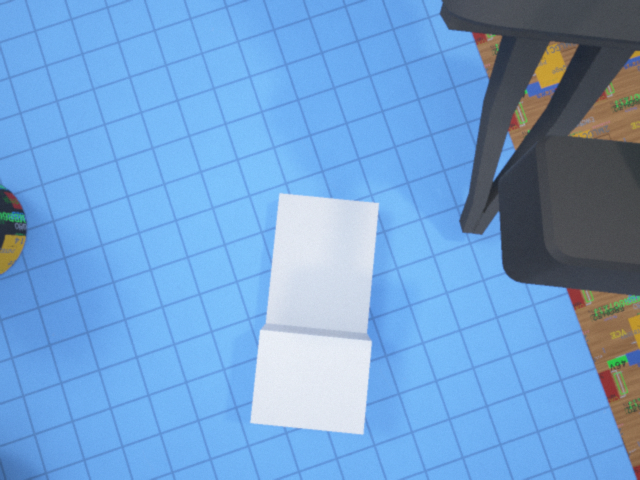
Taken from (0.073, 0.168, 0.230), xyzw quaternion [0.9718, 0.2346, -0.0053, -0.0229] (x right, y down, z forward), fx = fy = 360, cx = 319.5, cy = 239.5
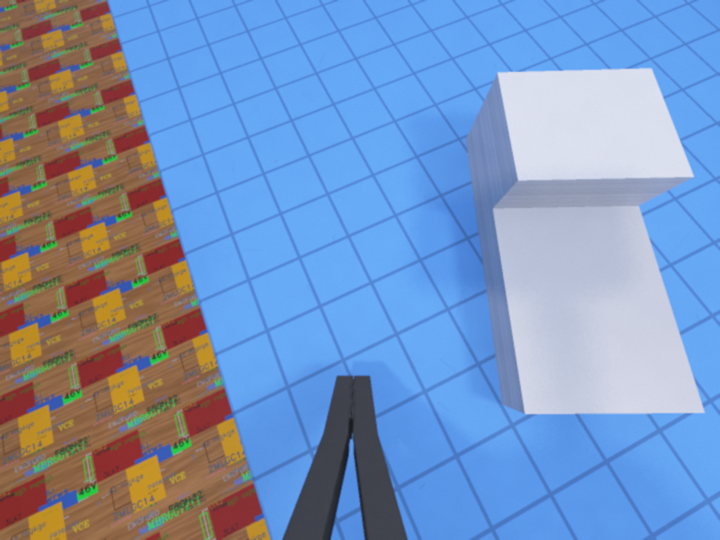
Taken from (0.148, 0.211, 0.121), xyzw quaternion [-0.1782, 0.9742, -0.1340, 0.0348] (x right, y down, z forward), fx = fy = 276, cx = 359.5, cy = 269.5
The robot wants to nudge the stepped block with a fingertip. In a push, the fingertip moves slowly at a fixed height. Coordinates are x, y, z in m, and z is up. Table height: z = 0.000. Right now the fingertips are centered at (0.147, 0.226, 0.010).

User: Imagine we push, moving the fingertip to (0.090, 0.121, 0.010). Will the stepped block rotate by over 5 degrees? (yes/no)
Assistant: no
